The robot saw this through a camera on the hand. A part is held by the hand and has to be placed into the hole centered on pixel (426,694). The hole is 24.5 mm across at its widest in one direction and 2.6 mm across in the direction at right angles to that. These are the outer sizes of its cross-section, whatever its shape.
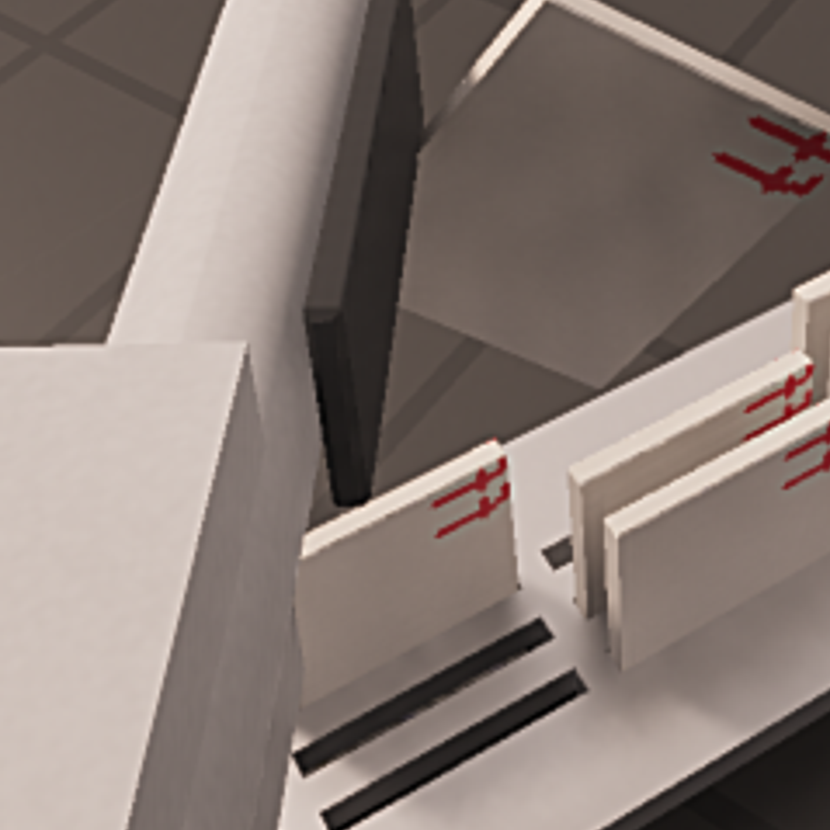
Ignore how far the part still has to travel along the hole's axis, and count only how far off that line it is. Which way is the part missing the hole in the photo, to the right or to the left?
It's missing it to the right.
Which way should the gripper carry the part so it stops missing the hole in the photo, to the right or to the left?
It should carry it to the left.
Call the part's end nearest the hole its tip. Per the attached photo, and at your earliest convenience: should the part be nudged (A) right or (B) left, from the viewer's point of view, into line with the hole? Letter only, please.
B
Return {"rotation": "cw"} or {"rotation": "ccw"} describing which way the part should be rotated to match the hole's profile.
{"rotation": "ccw"}
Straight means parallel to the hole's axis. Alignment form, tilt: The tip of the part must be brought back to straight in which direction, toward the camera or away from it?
The tip must be brought back 10° toward the camera.
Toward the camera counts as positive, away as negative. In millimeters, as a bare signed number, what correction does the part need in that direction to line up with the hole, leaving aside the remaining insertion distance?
4.8
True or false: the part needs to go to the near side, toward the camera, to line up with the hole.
True
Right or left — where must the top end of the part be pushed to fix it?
It must be pushed to the left.
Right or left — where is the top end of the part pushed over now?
It is pushed over to the right.
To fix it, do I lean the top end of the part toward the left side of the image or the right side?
Left side
